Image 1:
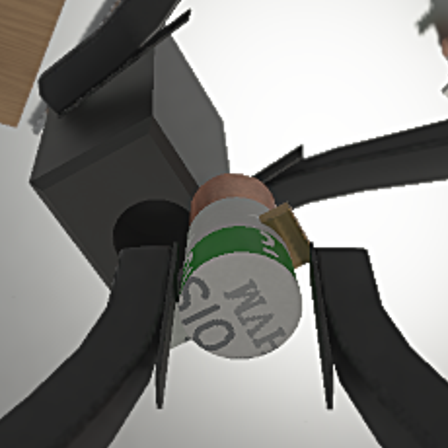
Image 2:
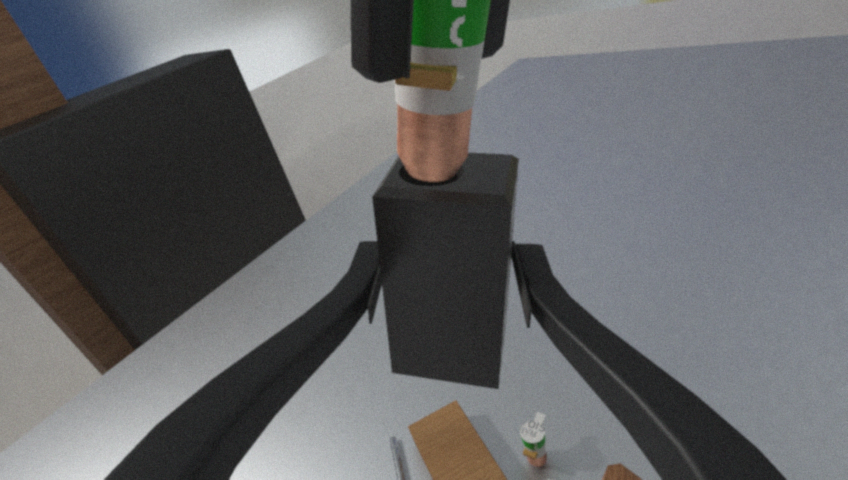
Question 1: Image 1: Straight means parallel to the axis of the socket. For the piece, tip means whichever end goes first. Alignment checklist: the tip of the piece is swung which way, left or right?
right
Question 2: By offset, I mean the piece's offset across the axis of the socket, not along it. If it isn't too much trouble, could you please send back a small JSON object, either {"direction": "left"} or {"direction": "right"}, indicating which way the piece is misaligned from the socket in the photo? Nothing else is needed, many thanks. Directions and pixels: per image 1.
{"direction": "right"}
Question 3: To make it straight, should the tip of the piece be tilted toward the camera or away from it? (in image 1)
The tip should be tilted 4° toward the camera.
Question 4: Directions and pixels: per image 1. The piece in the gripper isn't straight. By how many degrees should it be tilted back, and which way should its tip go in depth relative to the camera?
4°, tip toward the camera
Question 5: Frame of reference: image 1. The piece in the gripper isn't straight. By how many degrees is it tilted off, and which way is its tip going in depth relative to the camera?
4°, tip away from the camera
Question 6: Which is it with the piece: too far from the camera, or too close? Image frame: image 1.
Too close to the camera, 11.7 mm.
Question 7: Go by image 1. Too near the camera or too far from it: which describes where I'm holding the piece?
Too near the camera.
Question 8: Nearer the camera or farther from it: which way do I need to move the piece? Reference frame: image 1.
Farther from it.
